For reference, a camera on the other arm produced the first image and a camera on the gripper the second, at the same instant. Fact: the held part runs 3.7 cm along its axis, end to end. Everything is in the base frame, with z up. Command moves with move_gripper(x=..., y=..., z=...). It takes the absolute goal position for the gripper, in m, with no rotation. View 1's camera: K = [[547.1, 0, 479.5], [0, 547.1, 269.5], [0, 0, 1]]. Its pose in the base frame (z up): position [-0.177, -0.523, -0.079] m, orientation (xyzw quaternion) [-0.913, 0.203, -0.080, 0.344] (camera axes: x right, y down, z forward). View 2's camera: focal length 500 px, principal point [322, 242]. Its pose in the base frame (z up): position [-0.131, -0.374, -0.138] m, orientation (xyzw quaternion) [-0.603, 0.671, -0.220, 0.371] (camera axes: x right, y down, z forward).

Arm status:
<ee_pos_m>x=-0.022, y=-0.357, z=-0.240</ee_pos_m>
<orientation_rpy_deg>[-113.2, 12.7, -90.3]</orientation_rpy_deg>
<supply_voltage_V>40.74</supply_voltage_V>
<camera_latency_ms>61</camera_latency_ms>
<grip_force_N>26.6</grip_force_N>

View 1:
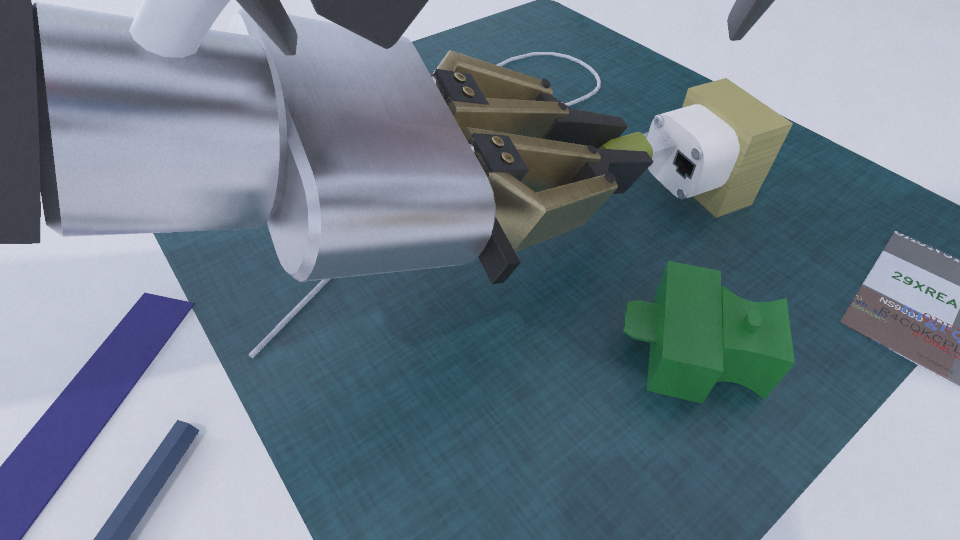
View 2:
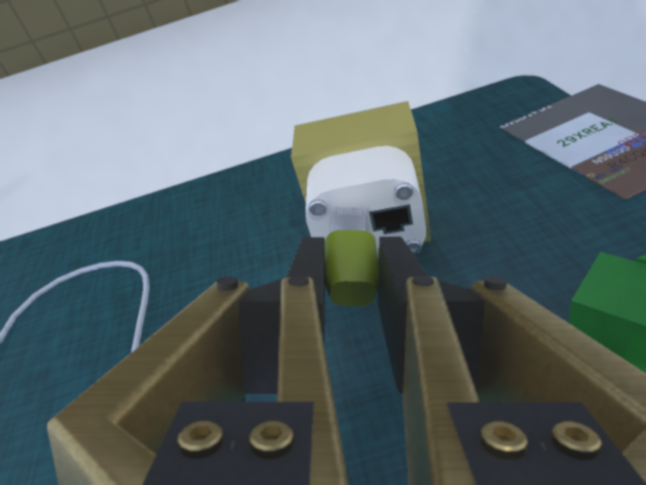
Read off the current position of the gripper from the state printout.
x=-0.022, y=-0.357, z=-0.240
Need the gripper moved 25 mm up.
move_gripper(x=-0.022, y=-0.357, z=-0.215)
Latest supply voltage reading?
40.74 V
